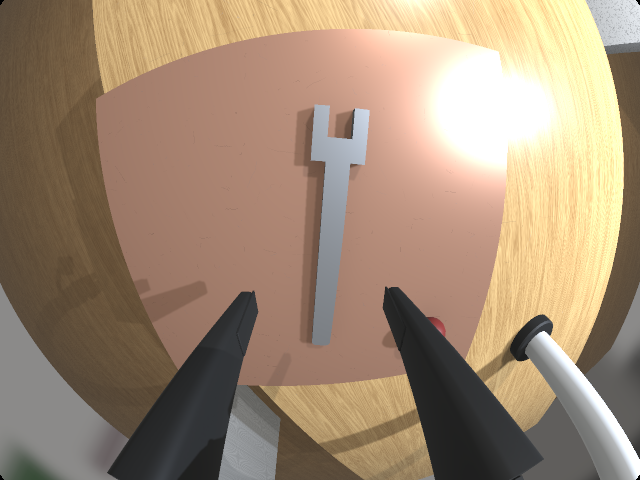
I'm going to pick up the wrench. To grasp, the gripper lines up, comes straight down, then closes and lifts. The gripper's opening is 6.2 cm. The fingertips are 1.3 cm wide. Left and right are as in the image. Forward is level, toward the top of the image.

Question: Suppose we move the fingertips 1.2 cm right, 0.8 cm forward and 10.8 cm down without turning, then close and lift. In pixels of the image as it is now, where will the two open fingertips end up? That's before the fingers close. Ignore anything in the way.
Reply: [296, 220] and [367, 218]

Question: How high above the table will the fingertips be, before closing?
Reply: 0.4 cm

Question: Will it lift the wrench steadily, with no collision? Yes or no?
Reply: Yes

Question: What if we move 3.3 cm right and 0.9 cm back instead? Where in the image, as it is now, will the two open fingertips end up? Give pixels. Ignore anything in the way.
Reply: [323, 317] and [438, 307]

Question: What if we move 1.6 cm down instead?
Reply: [262, 284] and [376, 280]

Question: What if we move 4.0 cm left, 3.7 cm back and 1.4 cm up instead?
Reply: [194, 363] and [302, 371]

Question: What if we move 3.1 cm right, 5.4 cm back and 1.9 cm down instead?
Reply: [319, 350] and [409, 342]

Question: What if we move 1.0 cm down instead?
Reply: [260, 290] and [379, 286]

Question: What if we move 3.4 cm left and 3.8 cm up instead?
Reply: [161, 347] and [313, 358]

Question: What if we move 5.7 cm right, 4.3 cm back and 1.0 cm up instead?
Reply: [367, 370] and [463, 355]

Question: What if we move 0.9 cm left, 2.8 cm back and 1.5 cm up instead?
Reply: [241, 360] and [364, 359]
